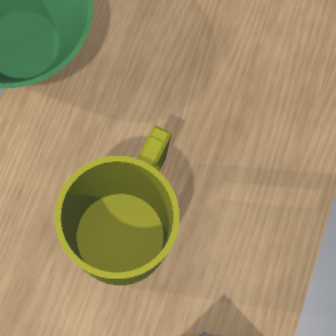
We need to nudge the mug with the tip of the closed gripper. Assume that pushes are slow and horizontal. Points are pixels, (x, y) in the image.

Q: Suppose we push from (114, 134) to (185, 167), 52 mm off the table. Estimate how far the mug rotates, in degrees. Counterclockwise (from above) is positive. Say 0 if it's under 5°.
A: -20
